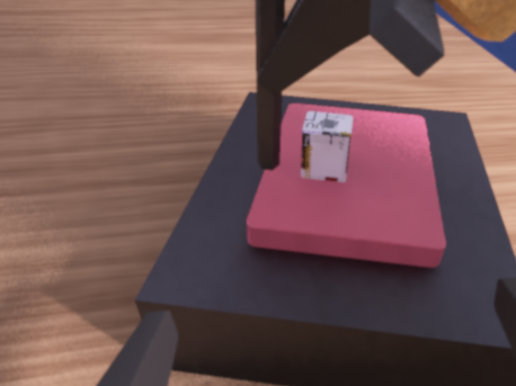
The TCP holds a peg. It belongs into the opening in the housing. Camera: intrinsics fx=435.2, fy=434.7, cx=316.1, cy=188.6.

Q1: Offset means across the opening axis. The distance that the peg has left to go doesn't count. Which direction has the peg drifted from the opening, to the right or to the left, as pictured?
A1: It has drifted to the left.

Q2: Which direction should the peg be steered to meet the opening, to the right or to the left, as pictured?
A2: It should be steered to the right.

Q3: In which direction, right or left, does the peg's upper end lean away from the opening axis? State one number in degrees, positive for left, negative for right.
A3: -2

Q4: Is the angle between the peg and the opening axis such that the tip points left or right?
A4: Left

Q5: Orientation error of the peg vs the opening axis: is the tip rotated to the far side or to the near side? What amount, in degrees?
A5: Far side, 7°

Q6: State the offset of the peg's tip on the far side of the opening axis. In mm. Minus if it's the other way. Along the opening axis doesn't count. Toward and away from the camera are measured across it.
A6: -37.6

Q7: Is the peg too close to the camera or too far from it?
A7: Too close
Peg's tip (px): [268, 163]
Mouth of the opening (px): [328, 123]
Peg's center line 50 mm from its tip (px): [269, 42]
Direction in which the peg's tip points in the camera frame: [-0.08, 0.70, 0.71]
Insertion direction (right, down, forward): [-0.05, 0.79, 0.61]
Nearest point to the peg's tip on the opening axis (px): [328, 118]
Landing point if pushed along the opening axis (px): [268, 168]
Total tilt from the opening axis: 8°
